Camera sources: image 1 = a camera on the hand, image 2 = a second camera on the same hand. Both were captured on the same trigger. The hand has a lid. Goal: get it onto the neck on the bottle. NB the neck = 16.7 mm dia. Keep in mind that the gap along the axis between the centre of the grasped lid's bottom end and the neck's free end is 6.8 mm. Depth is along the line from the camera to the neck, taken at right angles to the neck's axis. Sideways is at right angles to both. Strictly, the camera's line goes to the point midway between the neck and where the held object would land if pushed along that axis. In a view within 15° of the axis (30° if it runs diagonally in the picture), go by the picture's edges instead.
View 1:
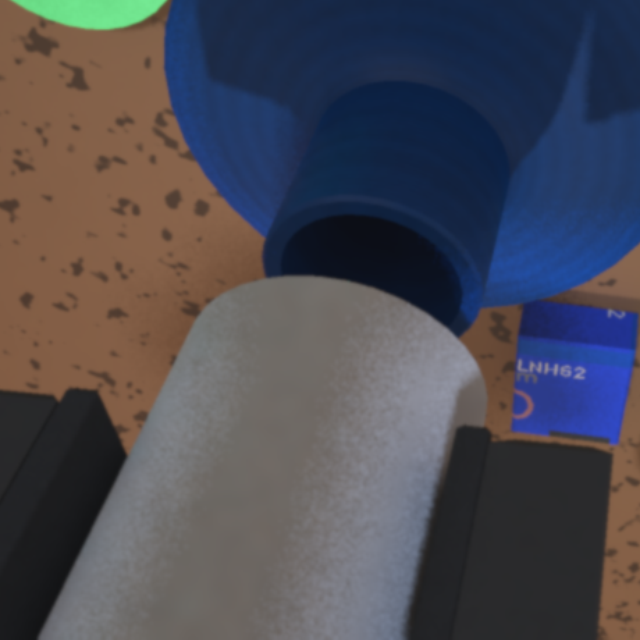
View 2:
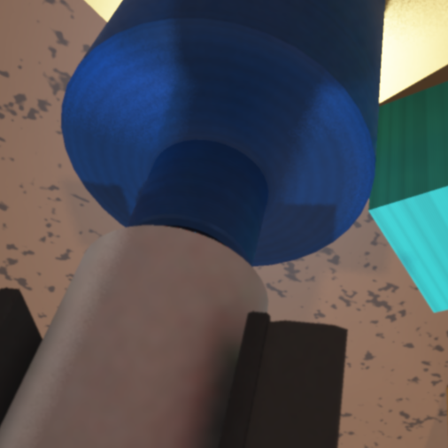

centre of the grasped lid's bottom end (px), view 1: (339, 380)
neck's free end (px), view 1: (371, 283)
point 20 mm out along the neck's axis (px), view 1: (293, 514)
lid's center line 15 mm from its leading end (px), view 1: (277, 566)
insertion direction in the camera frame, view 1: [0.10, -0.69, 0.72]
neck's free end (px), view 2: (184, 263)
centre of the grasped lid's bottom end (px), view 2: (175, 290)
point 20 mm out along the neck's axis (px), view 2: (137, 407)
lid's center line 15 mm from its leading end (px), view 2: (136, 408)
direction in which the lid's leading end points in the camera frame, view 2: [0.10, -0.69, 0.72]
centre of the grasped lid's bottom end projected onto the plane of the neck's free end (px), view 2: (189, 246)
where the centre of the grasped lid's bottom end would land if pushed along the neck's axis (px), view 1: (362, 312)
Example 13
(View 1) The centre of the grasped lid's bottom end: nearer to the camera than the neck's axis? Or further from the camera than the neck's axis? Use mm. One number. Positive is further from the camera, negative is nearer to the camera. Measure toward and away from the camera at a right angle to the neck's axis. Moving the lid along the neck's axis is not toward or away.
3
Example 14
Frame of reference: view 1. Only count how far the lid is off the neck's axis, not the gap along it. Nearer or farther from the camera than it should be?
farther
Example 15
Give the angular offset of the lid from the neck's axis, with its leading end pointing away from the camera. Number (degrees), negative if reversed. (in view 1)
0.0
